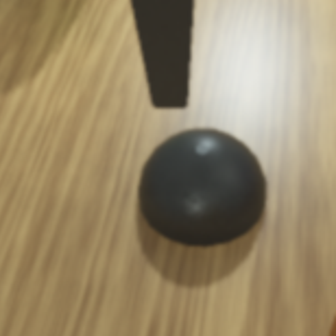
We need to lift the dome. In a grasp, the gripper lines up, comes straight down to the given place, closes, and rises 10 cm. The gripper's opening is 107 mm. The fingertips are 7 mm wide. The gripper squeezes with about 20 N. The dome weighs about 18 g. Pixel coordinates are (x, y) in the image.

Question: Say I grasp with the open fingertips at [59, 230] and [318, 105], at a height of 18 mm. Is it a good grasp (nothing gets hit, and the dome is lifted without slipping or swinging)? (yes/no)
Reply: no
